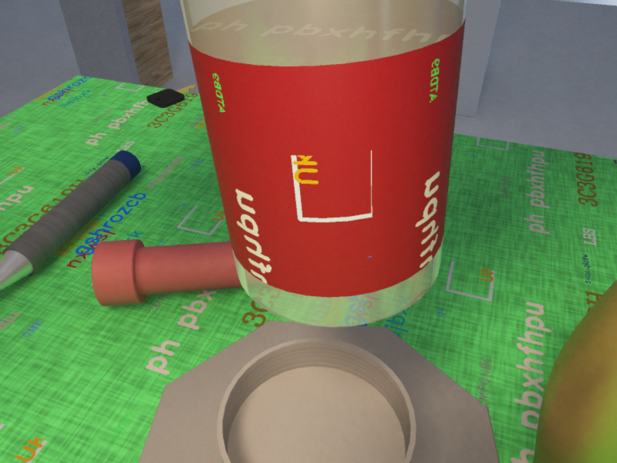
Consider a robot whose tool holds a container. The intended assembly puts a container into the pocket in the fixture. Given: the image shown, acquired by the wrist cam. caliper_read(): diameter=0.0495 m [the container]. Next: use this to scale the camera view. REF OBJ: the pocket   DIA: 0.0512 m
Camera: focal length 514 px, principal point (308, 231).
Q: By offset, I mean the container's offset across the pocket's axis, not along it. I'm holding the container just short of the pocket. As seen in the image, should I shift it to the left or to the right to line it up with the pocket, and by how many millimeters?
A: To the left, 4.5 mm

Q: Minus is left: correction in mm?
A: -4.5 mm

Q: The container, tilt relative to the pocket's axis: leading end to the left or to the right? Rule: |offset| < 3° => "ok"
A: right

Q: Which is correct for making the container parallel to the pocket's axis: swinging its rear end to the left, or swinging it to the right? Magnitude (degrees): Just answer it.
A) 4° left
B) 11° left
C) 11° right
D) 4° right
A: D

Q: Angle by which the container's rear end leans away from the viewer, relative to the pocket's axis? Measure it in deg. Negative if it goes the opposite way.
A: 2

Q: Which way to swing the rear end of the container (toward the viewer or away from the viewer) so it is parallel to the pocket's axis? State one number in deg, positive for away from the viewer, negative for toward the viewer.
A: -2

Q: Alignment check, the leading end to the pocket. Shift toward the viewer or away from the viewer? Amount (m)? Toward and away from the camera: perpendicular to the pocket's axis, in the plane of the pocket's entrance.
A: toward, 0.0174 m

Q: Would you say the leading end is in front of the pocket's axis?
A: no

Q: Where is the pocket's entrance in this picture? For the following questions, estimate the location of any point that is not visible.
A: (316, 415)

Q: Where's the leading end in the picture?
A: (337, 258)

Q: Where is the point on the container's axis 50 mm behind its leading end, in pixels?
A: (326, 55)

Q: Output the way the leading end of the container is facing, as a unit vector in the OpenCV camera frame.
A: [0.08, 0.80, 0.59]

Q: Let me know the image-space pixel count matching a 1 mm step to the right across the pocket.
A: 3.6

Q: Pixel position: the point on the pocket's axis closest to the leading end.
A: (316, 310)

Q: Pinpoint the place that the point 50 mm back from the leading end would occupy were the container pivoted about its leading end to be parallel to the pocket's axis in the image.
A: (345, 58)

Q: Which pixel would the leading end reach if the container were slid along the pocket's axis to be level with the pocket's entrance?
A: (333, 363)
